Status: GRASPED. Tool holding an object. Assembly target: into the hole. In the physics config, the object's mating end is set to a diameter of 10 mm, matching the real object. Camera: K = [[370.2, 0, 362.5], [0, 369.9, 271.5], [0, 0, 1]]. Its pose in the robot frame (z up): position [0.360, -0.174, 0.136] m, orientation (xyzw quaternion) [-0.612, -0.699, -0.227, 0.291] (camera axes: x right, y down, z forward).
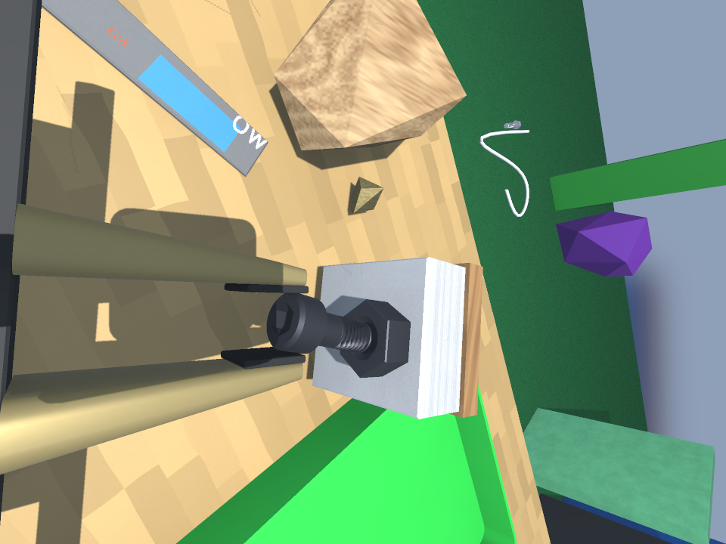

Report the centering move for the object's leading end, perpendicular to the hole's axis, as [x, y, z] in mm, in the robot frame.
[0.1, 0.0, -0.2]
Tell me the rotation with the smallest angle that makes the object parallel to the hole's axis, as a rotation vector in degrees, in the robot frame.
[5, 0, 7]
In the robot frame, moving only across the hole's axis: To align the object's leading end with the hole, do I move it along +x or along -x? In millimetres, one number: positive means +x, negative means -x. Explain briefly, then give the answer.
Move down in the image ≈ 0.1 mm, along [1.00, 0.00, 0.06]
Move farther from the camera ≈ 0.2 mm, along [0.06, 0.00, -1.00]
x: 0.1 × 1.0 + 0.2 × 0.06 = 0.1 mm
Answer: 0.1
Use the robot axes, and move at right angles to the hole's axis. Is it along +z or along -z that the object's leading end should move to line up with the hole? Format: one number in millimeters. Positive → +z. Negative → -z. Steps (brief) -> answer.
Move down in the image ≈ 0.1 mm, along [1.00, 0.00, 0.06]
Move farther from the camera ≈ 0.2 mm, along [0.06, 0.00, -1.00]
z: 0.1 × 0.06 + 0.2 × -1.0 = -0.2 mm
Answer: -0.2
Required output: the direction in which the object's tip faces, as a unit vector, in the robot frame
[0.13, 0.99, -0.09]
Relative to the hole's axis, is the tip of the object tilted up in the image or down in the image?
Down
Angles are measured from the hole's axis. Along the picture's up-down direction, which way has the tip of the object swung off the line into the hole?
Downward
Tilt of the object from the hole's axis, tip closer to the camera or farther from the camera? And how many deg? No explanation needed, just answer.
6° farther
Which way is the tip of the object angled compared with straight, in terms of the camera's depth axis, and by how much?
Away from the camera, 6°
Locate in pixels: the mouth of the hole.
(362, 338)
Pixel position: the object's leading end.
(360, 337)
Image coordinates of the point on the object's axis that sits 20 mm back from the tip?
(314, 327)
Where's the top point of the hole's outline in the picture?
(362, 321)
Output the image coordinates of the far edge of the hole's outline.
(351, 337)
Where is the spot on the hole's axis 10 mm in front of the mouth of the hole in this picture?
(338, 337)
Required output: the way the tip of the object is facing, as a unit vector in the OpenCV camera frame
[0.64, 0.28, 0.71]
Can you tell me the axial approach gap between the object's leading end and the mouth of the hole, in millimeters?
0.9
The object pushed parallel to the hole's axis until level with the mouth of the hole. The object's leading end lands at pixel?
(362, 337)
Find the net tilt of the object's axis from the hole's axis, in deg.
9
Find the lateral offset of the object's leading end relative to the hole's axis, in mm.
0.2
